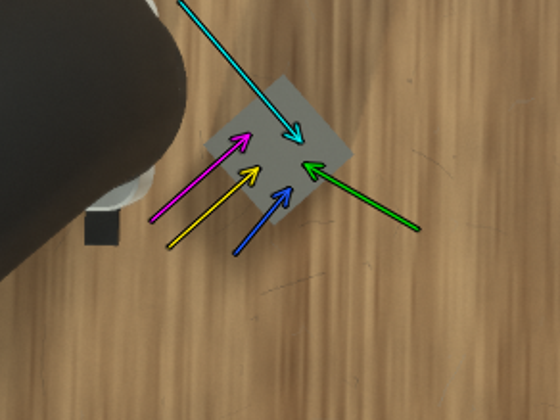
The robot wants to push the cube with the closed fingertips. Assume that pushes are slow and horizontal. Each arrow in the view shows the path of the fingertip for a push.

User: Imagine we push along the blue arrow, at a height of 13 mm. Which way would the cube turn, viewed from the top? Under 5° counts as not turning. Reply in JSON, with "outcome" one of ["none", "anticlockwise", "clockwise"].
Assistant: {"outcome": "anticlockwise"}
